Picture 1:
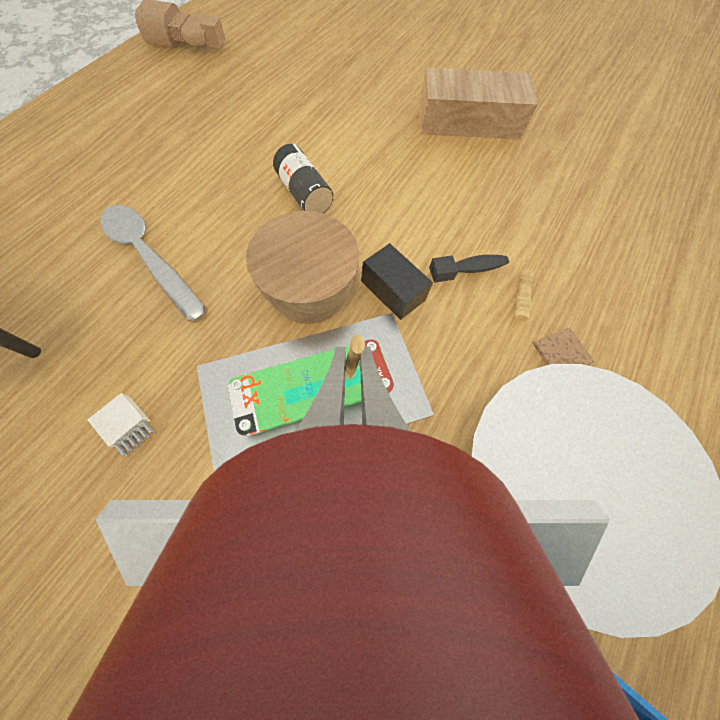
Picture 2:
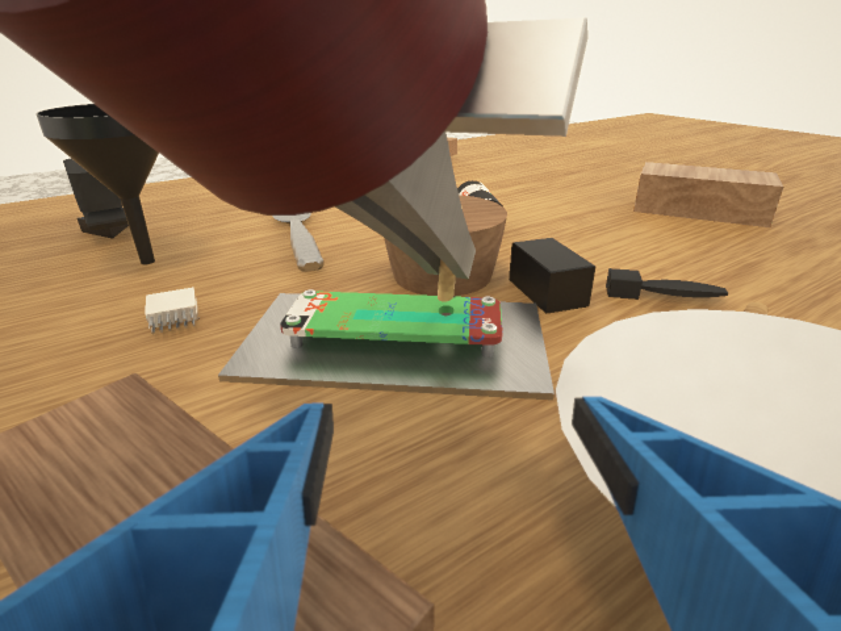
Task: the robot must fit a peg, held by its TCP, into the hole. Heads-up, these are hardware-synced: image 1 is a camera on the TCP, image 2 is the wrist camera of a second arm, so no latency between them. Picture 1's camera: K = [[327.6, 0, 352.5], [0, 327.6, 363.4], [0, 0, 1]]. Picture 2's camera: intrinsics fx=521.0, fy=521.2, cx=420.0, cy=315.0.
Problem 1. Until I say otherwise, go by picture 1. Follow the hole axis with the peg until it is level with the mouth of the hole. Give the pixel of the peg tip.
[349, 376]

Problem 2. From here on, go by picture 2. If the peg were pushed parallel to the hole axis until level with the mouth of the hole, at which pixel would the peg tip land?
[445, 316]

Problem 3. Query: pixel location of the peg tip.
[445, 296]

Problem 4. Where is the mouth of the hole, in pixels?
[446, 310]

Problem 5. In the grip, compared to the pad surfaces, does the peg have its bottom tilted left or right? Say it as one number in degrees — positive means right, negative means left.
-6

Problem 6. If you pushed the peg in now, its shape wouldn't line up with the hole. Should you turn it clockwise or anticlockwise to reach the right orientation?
Turn it anticlockwise.

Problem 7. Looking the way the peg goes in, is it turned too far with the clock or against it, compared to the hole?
With it

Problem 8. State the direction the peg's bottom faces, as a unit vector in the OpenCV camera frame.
[-0.06, 0.85, 0.53]

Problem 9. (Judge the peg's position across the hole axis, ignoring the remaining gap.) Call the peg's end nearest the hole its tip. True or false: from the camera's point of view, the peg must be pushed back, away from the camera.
True

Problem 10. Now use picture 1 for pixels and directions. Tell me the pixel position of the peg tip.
[349, 370]

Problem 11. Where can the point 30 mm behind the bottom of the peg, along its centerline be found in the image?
[355, 351]

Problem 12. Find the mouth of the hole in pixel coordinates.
[346, 368]

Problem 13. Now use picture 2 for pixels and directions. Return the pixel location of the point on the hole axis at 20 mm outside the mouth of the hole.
[446, 268]

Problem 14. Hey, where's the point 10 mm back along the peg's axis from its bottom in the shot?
[447, 275]

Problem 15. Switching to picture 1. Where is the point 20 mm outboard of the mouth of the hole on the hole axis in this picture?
[347, 355]

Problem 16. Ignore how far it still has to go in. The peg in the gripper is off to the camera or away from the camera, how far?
To the camera, 4.9 mm.

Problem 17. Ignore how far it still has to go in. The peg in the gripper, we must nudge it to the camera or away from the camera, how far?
Away from the camera, 4.9 mm.
